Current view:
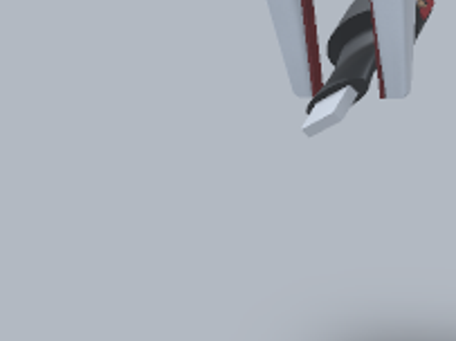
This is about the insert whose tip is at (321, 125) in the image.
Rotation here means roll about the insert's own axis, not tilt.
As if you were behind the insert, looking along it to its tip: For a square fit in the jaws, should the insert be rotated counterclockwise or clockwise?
counterclockwise
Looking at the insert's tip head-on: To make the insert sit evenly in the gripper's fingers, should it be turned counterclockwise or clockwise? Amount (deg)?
clockwise, 30.5°
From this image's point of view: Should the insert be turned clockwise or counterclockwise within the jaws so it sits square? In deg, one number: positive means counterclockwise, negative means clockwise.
-30.5
